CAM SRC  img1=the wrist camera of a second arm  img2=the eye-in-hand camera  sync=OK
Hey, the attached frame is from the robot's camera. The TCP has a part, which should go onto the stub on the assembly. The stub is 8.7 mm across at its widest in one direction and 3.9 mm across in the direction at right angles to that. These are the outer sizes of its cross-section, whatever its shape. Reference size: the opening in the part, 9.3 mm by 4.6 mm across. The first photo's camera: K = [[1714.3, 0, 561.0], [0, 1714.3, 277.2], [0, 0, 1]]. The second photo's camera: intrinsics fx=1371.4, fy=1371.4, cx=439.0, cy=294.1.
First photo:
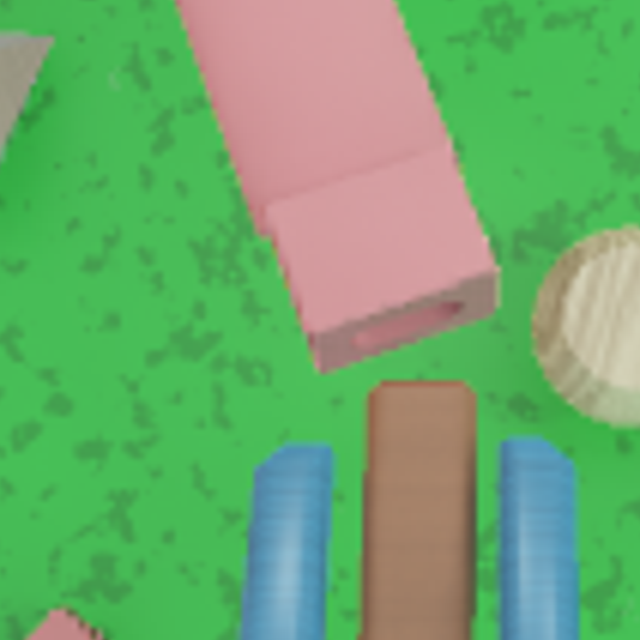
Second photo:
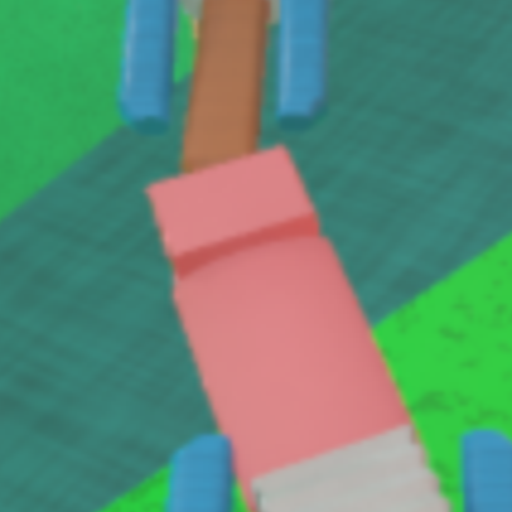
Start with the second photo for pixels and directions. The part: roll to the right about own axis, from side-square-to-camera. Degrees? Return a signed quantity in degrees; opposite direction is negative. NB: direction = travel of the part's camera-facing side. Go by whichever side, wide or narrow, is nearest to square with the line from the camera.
6

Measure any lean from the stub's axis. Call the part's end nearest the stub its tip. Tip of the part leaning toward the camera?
No

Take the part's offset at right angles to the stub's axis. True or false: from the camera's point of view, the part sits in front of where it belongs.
True

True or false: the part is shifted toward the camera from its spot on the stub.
True
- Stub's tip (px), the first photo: (422, 383)
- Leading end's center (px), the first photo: (407, 324)
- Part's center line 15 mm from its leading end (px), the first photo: (345, 161)
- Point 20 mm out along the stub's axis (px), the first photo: (427, 161)
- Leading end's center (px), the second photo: (224, 199)
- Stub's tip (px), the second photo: (218, 173)
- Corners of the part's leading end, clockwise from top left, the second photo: (146, 184), (284, 143), (297, 212), (166, 252)
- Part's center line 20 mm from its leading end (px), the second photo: (276, 327)
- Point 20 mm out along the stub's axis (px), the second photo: (202, 319)
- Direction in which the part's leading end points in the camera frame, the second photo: [-0.36, -0.70, 0.62]
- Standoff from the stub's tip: 4.6 mm
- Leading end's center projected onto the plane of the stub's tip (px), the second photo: (227, 167)
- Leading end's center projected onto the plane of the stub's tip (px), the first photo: (405, 379)

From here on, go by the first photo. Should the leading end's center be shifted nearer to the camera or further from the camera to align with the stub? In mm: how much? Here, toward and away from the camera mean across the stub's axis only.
Further, 1.0 mm

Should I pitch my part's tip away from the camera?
No.

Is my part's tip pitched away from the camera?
Yes.
